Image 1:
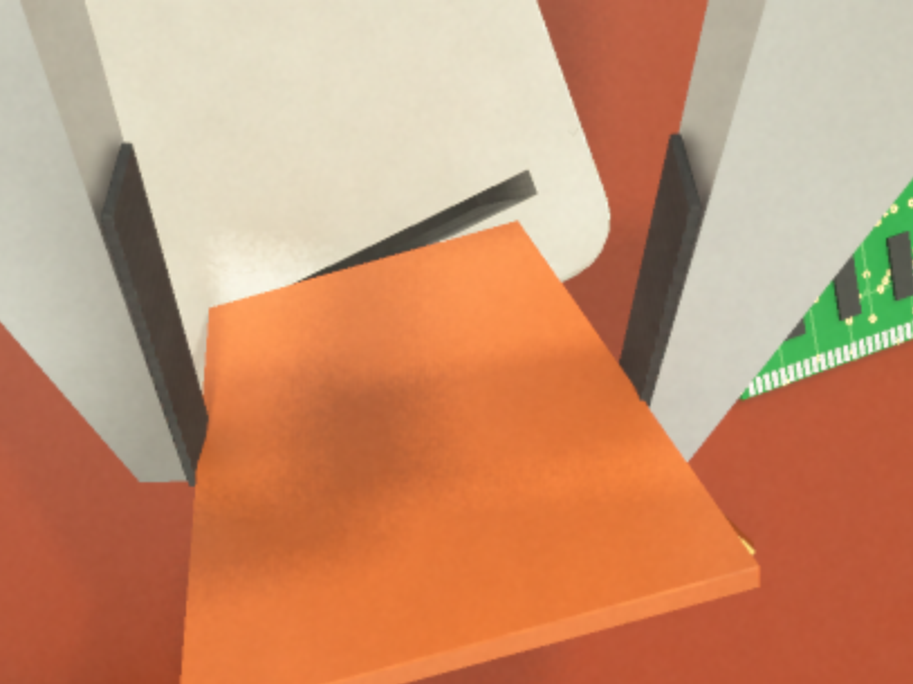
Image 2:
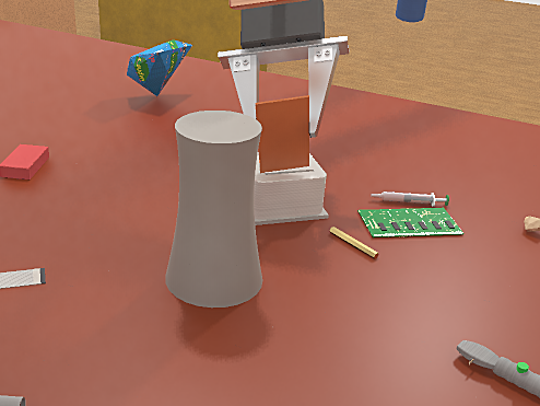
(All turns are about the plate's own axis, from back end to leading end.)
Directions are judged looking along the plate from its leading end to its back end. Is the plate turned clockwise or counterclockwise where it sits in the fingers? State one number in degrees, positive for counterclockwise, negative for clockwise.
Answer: -12

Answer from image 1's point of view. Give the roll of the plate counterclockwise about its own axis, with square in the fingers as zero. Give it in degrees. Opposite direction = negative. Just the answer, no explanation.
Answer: +12

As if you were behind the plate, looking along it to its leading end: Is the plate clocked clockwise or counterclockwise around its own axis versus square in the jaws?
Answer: counterclockwise

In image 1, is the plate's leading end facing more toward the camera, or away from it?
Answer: away
